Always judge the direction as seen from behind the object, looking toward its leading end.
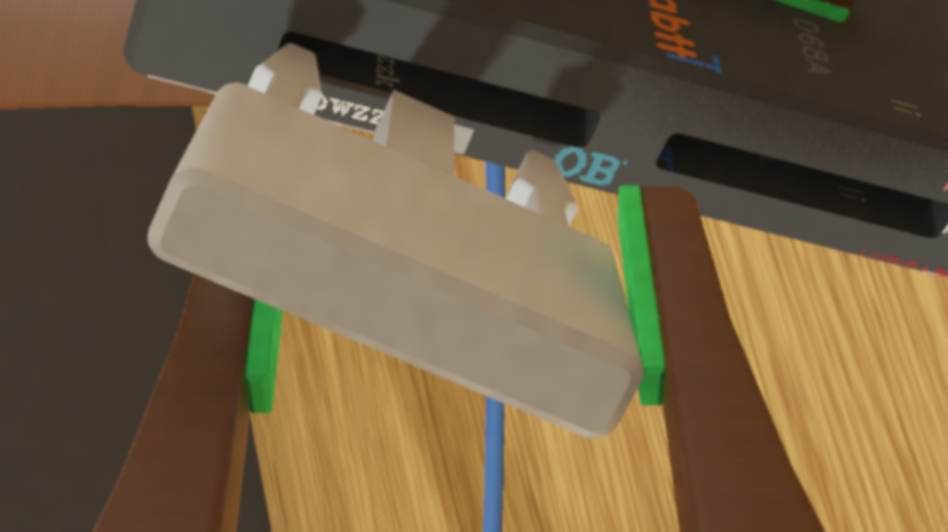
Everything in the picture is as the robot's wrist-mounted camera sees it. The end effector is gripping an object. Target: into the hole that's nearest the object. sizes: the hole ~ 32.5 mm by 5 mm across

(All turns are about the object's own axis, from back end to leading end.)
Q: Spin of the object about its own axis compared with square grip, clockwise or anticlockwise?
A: clockwise
